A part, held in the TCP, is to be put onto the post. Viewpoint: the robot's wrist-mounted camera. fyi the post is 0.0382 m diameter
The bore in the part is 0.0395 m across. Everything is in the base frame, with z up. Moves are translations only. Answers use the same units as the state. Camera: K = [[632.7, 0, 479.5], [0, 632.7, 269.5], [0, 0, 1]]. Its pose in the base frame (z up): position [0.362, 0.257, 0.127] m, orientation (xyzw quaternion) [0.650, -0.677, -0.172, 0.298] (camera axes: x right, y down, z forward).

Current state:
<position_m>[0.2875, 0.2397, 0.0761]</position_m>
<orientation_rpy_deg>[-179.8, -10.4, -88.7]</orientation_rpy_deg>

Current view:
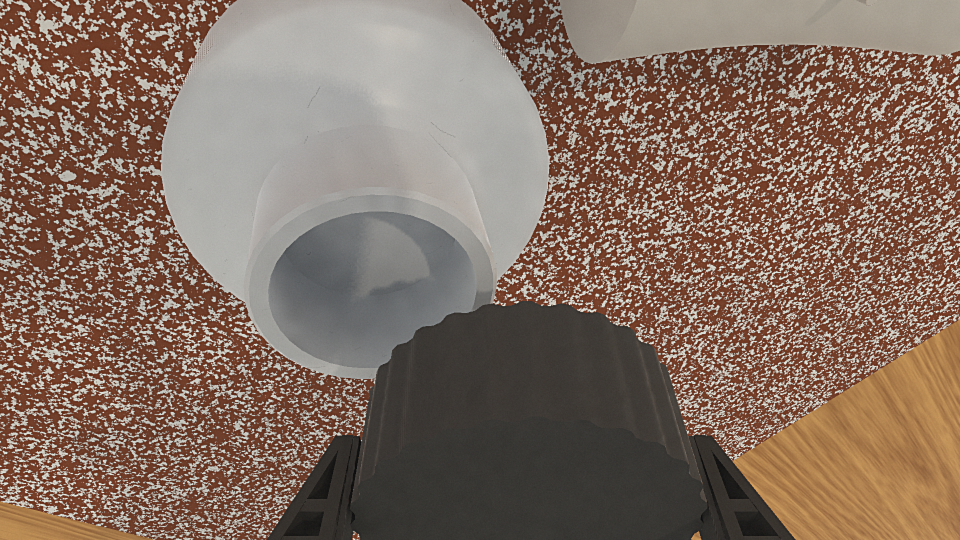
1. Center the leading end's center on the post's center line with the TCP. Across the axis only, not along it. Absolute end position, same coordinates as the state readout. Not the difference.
[0.2989, 0.2592, 0.0761]
